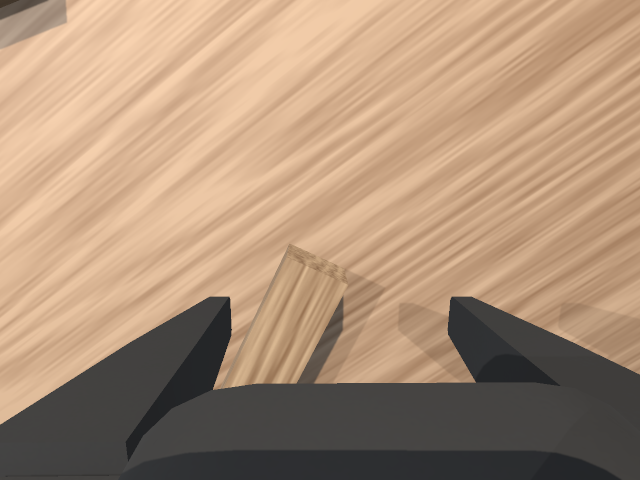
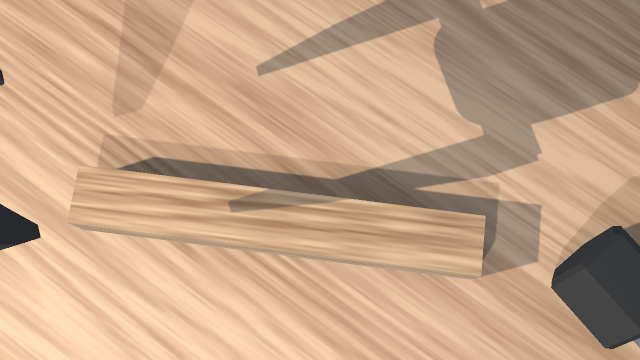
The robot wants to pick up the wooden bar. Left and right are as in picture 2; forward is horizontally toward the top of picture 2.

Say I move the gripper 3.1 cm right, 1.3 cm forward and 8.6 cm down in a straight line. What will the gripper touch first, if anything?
The wooden bar
